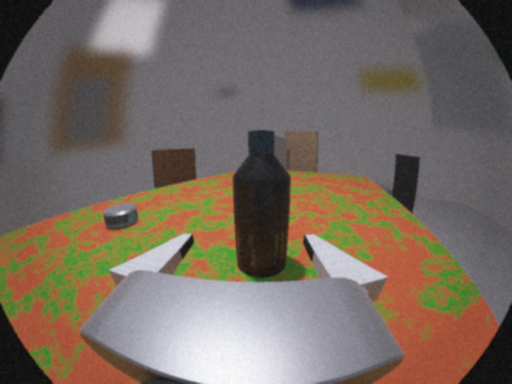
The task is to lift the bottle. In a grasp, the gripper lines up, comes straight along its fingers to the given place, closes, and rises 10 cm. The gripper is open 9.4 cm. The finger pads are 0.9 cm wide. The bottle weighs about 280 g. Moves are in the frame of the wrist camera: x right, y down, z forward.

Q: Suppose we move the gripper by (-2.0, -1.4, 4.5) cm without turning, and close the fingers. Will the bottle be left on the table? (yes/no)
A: yes

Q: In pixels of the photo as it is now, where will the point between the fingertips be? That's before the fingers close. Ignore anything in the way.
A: (231, 216)

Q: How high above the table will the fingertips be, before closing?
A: 6.8 cm
